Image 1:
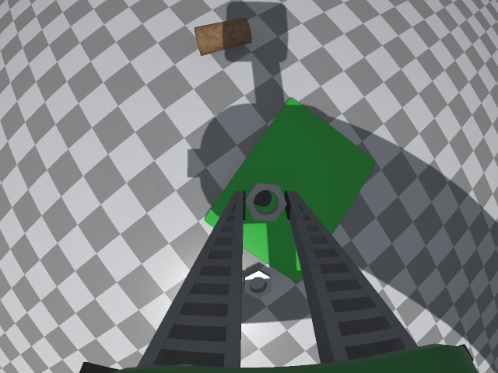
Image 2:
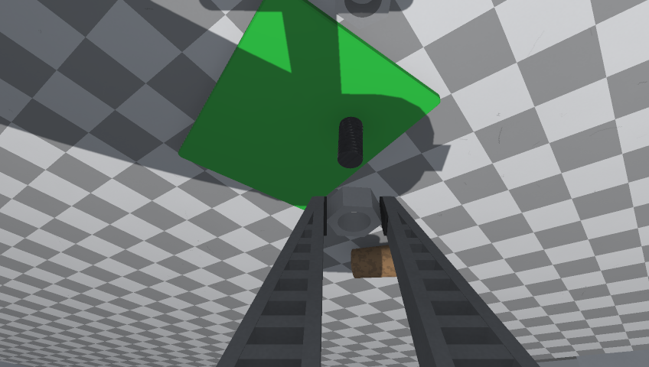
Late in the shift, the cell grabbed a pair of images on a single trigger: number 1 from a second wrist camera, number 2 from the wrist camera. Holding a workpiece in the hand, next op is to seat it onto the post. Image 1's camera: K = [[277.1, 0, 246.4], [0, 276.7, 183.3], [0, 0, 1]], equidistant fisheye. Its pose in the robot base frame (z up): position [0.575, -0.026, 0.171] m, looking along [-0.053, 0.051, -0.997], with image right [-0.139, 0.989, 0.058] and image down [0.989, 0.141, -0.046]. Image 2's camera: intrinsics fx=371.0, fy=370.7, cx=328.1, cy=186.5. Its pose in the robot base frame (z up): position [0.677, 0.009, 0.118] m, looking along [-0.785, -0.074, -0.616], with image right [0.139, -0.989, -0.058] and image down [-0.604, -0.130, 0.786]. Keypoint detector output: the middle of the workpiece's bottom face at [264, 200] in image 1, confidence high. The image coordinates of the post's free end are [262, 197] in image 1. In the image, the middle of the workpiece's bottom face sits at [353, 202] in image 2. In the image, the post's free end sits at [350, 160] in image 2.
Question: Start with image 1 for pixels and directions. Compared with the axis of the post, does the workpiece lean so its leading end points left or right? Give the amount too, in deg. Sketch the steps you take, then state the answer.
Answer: Leading end at [264, 200]
10 mm back along its center line: [266, 202]
If it were straight, that would be at [267, 200]
The difference has a component of 1.3 px left
At about 2.31 px/mm, that's 1.3 / 2.31 = 0.6 mm
Its rear end leans asin(0.6 / 10) = 3° that way, so its leading end points right
Answer: 3° right
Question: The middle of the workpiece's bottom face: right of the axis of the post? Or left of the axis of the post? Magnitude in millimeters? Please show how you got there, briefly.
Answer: Leading end at [264, 200], post at [262, 197]
Gap along the axis ≈ 20.4 mm
Pushed straight on, it lands at [260, 200]
Its miss has a component of 2.7 px left
Scale that way ≈ 1.85 px/mm
Offset = 2.7 / 1.85 = 1.5 mm
Answer: 1.5 mm left
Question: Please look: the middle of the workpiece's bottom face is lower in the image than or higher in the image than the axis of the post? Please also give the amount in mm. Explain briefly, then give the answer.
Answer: Leading end at [264, 200], post at [262, 197]
Gap along the axis ≈ 20.4 mm
Pushed straight on, it lands at [260, 200]
Its miss has a component of 2.3 px down in the image
Scale that way ≈ 1.86 px/mm
Offset = 2.3 / 1.86 = 1.2 mm
Answer: 1.2 mm lower
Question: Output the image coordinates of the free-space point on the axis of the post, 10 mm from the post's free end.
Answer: [265, 197]
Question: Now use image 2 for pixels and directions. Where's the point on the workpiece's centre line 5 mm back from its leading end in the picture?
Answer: [353, 213]
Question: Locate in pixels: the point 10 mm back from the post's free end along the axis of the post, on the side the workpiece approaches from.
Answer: [349, 181]
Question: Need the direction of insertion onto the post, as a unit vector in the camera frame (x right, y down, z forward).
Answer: [0.06, -0.79, 0.62]
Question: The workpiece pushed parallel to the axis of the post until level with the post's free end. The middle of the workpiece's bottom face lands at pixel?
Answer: [354, 158]
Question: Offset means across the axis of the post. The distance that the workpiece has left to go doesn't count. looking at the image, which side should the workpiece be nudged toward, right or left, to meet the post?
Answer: left
